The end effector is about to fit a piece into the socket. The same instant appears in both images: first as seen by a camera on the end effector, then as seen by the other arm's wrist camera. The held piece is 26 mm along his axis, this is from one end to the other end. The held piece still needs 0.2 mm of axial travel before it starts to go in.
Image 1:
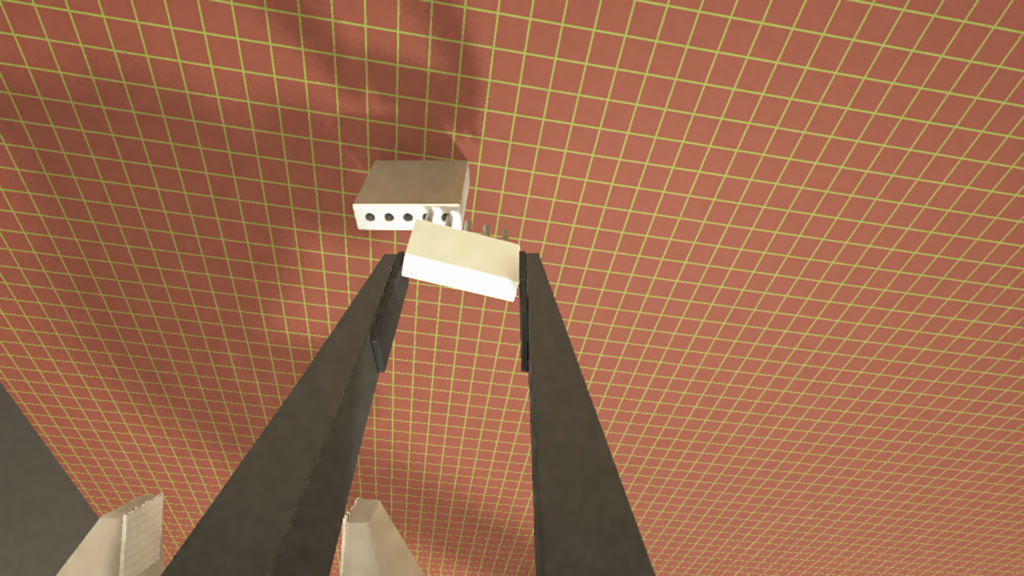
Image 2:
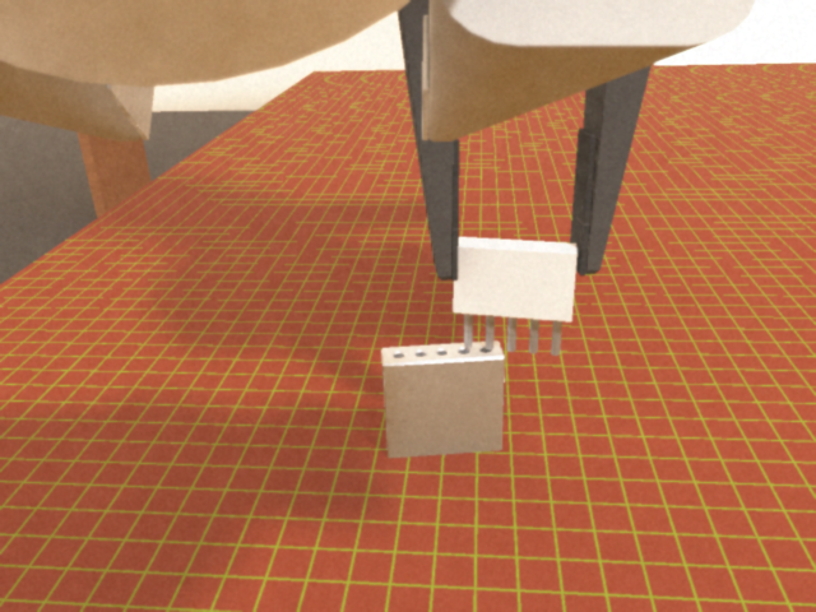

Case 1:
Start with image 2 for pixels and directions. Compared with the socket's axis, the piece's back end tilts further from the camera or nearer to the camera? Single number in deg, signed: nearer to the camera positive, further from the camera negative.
-3
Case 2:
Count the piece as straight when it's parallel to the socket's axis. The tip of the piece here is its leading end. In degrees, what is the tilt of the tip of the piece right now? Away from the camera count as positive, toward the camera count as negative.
-3°
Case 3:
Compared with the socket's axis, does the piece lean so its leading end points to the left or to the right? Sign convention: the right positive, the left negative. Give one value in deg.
-1
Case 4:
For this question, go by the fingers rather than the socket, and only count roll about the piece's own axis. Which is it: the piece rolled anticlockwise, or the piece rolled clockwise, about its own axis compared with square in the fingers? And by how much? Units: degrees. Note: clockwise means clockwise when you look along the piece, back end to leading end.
Clockwise, 17°
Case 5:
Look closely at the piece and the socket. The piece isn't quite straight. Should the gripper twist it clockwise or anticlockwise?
anticlockwise
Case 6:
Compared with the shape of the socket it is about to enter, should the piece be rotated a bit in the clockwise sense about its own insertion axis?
No
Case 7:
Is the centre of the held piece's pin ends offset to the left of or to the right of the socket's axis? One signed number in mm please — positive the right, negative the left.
16.1
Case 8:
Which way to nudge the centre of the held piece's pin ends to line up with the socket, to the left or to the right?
Left
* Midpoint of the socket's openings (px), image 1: (407, 217)
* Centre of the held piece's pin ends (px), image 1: (468, 222)
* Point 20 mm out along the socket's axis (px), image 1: (393, 262)
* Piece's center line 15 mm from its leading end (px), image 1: (464, 252)
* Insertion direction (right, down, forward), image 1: [0.01, -0.63, 0.78]
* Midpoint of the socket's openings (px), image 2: (442, 352)
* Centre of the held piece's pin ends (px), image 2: (511, 349)
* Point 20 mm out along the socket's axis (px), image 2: (440, 274)
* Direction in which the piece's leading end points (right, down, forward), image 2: [0.01, 0.92, 0.39]
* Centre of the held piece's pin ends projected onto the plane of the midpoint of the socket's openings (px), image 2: (511, 350)
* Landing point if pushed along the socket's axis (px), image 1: (468, 222)
